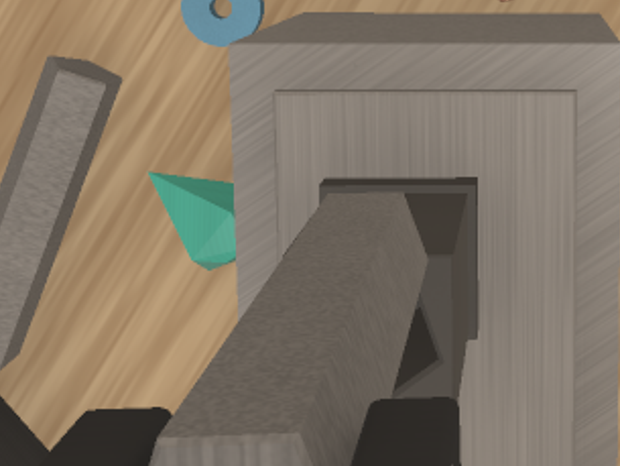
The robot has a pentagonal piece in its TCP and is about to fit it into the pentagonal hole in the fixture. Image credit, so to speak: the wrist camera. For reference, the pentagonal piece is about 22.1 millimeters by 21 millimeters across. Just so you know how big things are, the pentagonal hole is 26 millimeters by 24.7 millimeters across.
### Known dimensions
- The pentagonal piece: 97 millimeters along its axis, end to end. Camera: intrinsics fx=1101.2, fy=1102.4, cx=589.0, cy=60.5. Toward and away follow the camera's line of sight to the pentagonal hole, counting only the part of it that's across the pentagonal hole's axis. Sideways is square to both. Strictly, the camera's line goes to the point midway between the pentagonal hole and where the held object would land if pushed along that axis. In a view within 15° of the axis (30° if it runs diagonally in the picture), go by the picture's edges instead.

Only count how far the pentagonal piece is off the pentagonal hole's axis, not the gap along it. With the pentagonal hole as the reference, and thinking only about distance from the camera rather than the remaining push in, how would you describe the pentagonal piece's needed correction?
Further from the camera
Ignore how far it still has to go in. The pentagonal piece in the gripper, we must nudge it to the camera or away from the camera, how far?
Away from the camera, 19.3 mm.
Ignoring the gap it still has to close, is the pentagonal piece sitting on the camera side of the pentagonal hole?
Yes
